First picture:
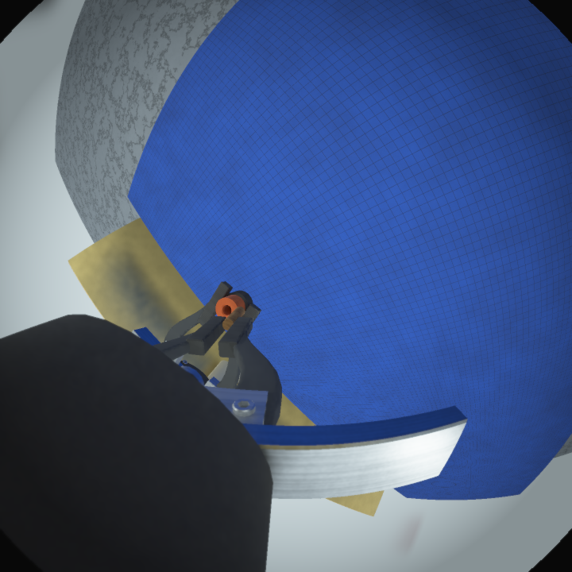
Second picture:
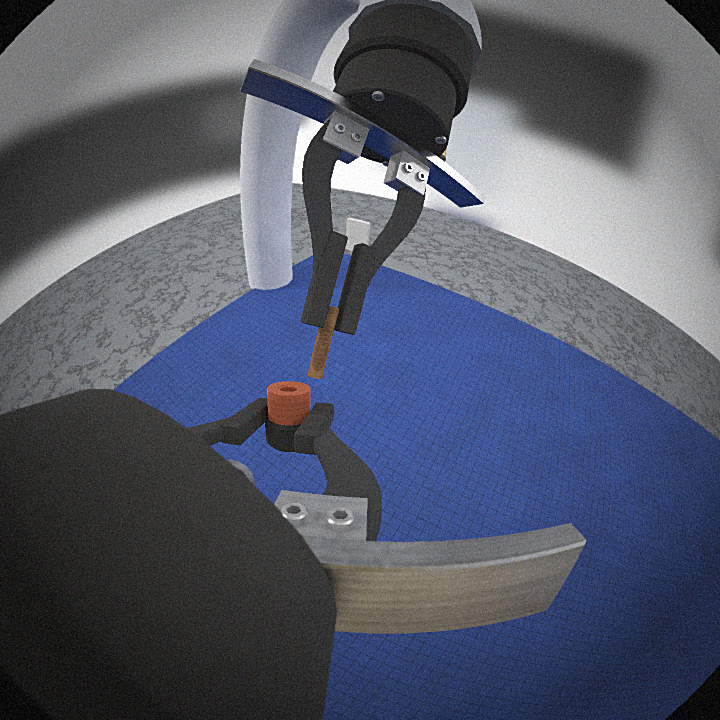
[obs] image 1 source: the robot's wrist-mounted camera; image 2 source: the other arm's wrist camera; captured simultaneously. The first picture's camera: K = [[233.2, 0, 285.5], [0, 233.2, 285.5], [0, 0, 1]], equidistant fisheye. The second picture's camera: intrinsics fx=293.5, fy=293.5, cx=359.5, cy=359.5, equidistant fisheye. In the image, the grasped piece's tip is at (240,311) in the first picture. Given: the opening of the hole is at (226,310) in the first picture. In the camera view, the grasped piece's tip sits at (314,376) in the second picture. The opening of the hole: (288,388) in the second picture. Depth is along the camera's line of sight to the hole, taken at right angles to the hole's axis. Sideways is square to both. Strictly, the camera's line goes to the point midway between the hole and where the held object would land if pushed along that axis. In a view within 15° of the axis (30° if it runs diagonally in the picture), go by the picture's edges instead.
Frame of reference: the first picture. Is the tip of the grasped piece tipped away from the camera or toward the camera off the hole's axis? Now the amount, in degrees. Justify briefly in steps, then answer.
Tip at (240,311)
20 mm back along its center line: (232,320)
If it were straight, that would be at (225,319)
The difference has a component of 5.9 px toward the camera
At about 1.51 px/mm, that's 5.9 / 1.51 = 3.9 mm
Its back end leans asin(3.9 / 20) = 11° that way, so its tip points away from the camera
Answer: Away, 11°
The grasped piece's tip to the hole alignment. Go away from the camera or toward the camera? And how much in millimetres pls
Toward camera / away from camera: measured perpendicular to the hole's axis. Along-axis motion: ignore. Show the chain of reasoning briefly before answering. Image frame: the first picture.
The first picture: tip at (240,311), hole at (226,310)
The second picture: tip at (314,376), hole at (288,388)
Let g be the gap along the axis, d the offset away from the first picture's camera, and s the offset downward in the first picture
s ≈ 4.5 mm
In the first picture it looks -7.6 mm out along the axis: 0.53 g + 0.85 d - 0.02 s = -7.6
In the second picture it looks 4.6 mm out along the axis: 0.95 g - 0.24 d - 0.23 s = 4.6
Solving: g = 3.2 mm, d = -10.8 mm
Answer: Away, 10.8 mm
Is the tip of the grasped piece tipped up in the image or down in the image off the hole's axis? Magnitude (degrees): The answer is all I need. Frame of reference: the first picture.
Up, 6°
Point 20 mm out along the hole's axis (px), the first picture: (210,317)
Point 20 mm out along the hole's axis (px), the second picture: (288,337)
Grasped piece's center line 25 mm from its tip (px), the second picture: (329,316)
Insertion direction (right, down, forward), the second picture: [-0.06, 0.97, 0.23]
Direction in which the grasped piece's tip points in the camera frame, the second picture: [-0.25, 0.96, 0.11]
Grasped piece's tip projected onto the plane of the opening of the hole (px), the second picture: (314,384)
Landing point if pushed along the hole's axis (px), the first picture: (242,310)
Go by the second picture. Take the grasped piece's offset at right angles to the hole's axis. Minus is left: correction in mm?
-10.5 mm
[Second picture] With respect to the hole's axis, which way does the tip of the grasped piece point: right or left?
Left
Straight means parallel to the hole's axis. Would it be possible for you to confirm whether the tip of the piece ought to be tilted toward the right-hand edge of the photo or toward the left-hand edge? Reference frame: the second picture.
It ought to be tilted toward the right-hand edge.
